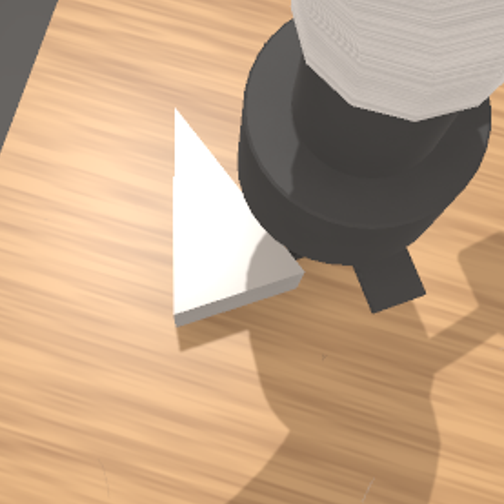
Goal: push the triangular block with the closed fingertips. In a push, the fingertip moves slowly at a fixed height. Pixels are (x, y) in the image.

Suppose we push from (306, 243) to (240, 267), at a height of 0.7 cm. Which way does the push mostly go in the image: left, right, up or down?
left

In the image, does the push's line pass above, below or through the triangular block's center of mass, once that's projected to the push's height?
Below it

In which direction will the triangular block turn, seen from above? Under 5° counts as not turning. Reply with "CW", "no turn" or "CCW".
CW
